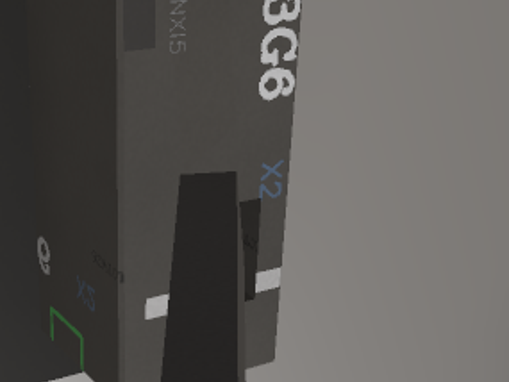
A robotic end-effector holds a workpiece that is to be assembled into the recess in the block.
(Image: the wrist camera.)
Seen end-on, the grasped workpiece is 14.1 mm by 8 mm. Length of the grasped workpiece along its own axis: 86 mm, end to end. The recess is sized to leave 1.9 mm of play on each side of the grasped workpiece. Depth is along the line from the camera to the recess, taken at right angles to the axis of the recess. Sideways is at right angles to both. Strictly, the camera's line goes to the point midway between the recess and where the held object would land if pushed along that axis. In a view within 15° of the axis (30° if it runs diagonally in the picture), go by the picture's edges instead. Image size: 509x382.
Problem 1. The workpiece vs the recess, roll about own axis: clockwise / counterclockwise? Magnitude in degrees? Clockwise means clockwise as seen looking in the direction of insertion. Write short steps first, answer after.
Across its leading end, its midline runs from [189, 218] to [236, 215]
Matched to the recess, that would run from [188, 215] to [236, 218]
So it's rolled about 7° counterclockwise
Answer: 7 deg counterclockwise

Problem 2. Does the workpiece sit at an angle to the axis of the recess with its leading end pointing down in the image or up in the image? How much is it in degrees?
21 deg up

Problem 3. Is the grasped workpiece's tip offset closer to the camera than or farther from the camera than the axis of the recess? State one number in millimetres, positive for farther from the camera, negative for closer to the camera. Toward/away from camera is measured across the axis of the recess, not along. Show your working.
Leading end at [212, 217], recess at [227, 256]
Gap along the axis ≈ 9.8 mm
Pushed straight in, it lands at [178, 193]
Its miss has a component of 76.2 px closer to the camera
Scale that way ≈ 5.05 px/mm
Offset = 76.2 / 5.05 = 15.1 mm
Answer: -15.1

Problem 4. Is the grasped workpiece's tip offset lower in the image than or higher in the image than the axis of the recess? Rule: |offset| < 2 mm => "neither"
Higher

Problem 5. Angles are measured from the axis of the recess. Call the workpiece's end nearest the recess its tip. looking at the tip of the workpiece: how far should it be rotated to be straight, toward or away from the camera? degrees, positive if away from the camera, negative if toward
-26°

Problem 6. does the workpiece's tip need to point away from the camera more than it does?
no

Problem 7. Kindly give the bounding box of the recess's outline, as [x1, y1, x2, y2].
[193, 197, 261, 314]

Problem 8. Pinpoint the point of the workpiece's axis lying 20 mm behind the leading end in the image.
[210, 281]

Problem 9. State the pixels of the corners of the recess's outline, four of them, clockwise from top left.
[196, 210], [261, 197], [254, 299], [193, 314]

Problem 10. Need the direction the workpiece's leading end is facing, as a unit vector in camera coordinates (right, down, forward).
[-0.06, -0.57, 0.82]

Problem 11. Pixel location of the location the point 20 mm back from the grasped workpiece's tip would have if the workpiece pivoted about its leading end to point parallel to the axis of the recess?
[292, 272]
